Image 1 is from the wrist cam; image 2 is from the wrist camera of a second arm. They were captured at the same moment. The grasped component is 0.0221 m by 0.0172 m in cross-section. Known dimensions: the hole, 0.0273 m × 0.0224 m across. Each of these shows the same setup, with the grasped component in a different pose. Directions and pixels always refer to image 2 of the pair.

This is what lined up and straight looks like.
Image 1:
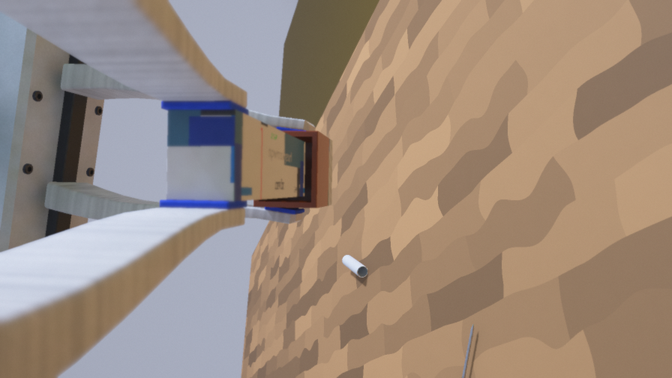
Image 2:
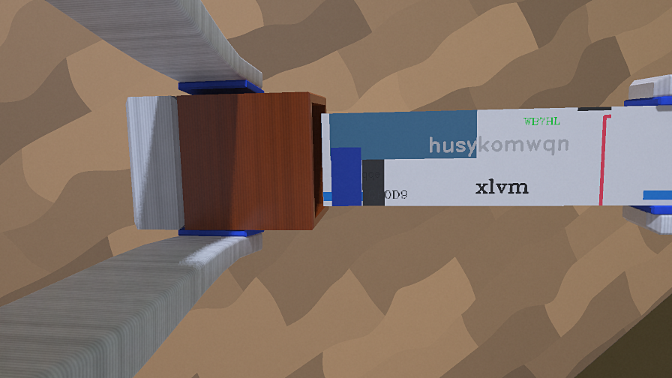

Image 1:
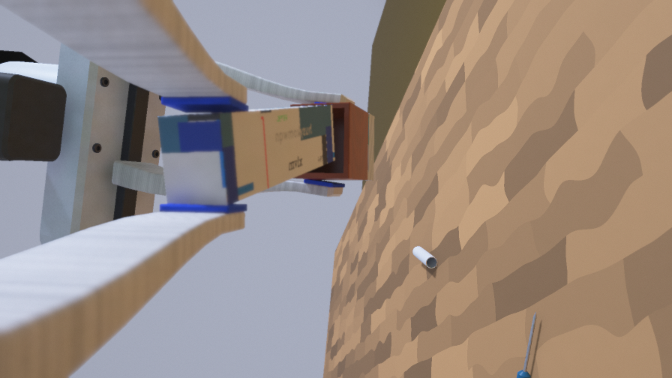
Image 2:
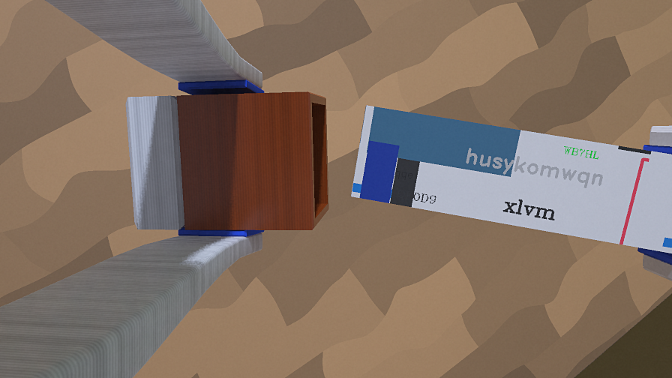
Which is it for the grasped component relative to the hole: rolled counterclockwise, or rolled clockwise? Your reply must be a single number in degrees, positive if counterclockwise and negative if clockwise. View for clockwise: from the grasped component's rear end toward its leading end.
1
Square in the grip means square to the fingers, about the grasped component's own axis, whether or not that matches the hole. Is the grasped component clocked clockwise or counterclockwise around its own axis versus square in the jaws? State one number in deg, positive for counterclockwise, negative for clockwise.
1
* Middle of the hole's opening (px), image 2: (320, 157)
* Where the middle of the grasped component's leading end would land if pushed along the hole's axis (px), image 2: (321, 149)

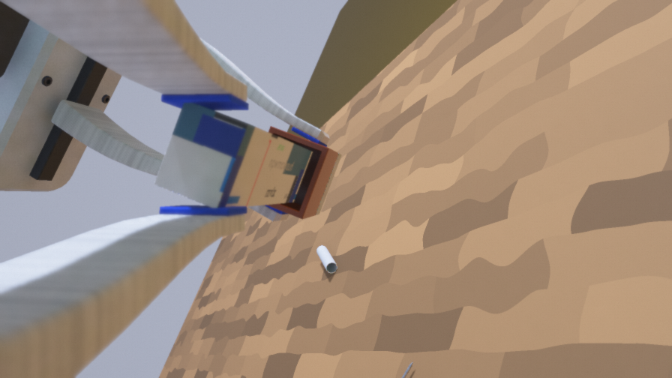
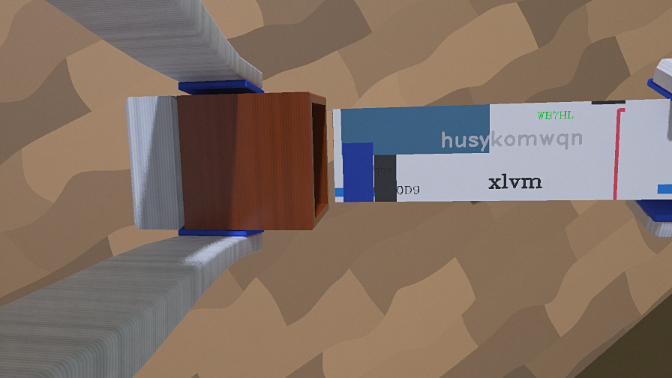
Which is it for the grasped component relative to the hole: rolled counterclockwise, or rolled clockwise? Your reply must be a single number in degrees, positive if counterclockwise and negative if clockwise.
0
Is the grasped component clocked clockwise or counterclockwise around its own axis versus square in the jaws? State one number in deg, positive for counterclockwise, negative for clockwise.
-20
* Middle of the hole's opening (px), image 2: (320, 157)
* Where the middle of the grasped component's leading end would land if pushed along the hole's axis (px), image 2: (320, 154)

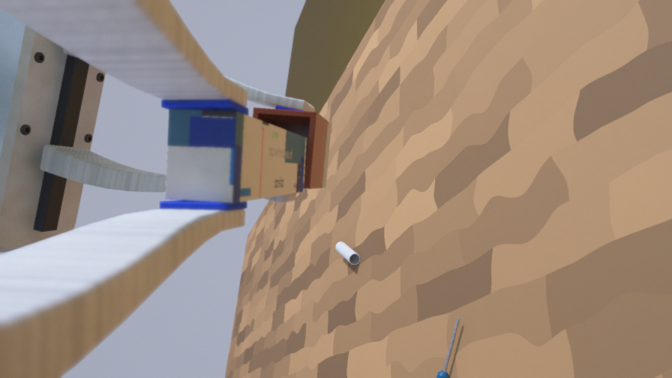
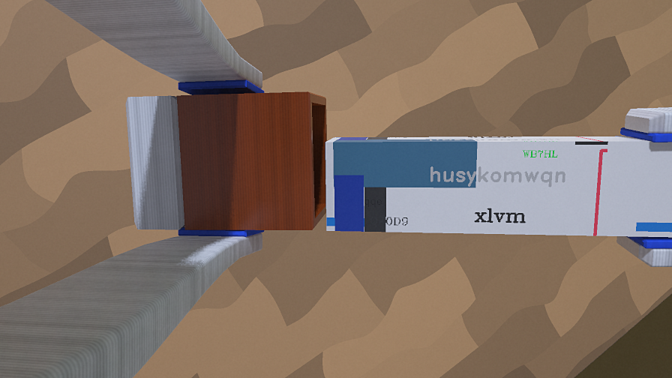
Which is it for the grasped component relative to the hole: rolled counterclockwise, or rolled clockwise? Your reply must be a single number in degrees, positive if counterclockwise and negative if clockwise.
2
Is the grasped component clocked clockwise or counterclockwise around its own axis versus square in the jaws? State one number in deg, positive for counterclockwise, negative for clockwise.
-2
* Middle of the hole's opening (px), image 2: (320, 157)
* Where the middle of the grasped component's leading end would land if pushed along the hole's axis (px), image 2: (322, 181)
